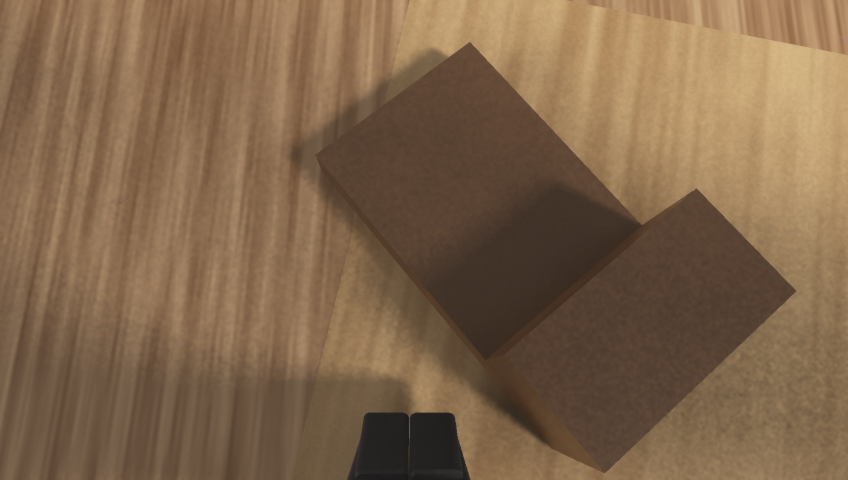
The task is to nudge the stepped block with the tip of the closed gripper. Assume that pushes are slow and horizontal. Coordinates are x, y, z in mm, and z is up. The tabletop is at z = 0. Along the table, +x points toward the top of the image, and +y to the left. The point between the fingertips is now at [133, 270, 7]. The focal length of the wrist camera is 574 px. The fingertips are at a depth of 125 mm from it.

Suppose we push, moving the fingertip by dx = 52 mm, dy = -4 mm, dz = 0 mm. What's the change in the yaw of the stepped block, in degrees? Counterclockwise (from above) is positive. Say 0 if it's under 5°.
-25

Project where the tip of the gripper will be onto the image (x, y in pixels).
[429, 234]

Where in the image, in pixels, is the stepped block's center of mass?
[550, 269]

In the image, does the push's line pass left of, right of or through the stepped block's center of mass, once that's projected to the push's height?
Left of it
